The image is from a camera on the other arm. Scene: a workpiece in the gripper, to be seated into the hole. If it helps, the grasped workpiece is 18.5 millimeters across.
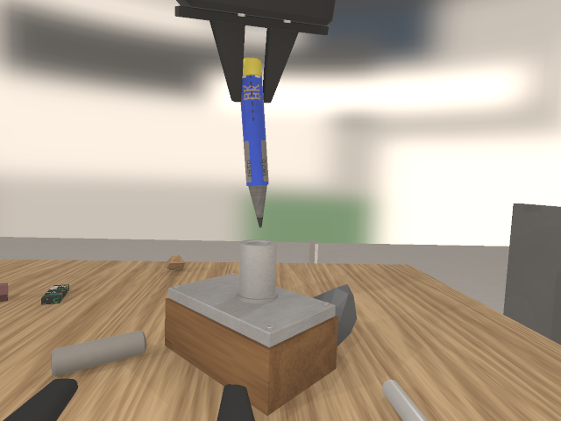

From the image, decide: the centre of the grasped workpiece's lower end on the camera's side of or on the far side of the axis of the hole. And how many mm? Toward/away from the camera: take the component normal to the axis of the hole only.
Can't tell exactly from this view: somewhere between 9.0 mm to the camera's side and 10.0 mm to the far side. I'd look again from closer, or from another side.

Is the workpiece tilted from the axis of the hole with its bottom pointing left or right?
right

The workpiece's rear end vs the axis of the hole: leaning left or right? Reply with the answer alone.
left

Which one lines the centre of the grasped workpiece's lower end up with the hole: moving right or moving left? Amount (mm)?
left, 1.1 mm

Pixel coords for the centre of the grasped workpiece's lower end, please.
(260, 227)

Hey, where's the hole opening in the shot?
(258, 242)

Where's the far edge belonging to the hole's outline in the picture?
(258, 240)

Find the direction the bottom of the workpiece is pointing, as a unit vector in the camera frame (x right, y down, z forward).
[0.06, 0.99, 0.12]

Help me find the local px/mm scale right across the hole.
1.2

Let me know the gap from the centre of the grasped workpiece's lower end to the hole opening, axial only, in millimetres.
11.9 mm

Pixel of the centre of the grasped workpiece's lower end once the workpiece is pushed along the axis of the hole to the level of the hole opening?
(260, 241)
